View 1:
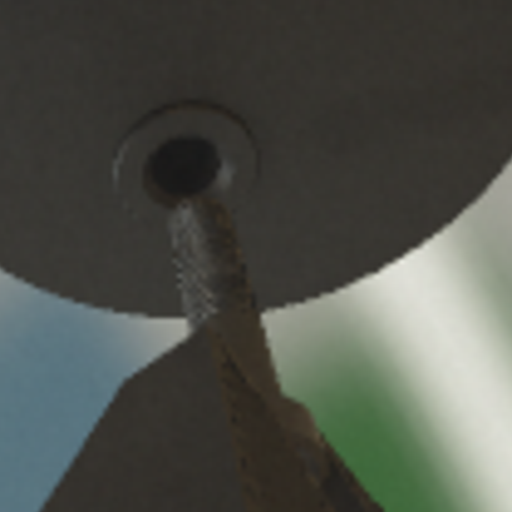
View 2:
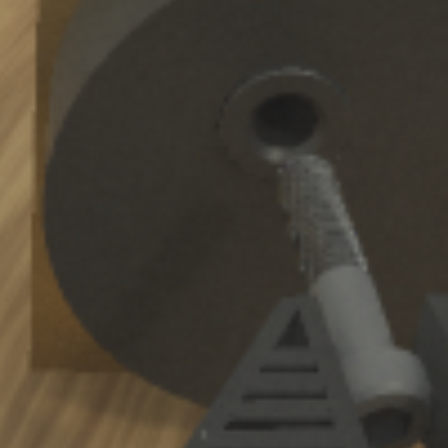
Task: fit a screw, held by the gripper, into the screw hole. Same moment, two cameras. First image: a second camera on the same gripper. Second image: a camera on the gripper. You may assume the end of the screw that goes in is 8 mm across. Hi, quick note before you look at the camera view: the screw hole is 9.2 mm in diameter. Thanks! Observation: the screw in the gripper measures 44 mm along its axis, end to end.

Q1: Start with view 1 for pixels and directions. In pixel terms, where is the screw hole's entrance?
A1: (187, 172)
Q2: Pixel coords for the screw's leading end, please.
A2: (199, 223)
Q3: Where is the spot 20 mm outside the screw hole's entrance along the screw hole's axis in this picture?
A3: (215, 269)
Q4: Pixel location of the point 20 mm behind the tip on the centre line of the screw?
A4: (226, 326)
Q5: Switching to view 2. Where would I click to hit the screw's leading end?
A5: (305, 177)
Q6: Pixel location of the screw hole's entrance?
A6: (286, 128)
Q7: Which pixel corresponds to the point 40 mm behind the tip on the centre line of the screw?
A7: (374, 401)
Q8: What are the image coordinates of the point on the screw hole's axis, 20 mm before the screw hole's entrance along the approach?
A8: (307, 215)
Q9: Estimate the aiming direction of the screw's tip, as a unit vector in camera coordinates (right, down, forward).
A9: [-0.06, -0.62, 0.78]
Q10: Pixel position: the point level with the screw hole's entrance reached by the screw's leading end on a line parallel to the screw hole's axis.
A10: (292, 128)
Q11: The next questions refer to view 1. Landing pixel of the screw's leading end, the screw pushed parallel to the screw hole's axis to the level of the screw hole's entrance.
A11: (183, 168)
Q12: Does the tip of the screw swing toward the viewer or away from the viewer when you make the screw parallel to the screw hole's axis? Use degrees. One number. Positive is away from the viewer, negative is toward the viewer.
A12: -3
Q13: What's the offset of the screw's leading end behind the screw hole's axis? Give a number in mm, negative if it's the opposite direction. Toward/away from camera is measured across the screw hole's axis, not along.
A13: -0.8
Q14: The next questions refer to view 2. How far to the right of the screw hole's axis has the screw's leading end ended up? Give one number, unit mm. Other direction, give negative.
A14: +0.8
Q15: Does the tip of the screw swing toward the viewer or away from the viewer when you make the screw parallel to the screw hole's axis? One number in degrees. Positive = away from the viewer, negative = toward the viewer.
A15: +1
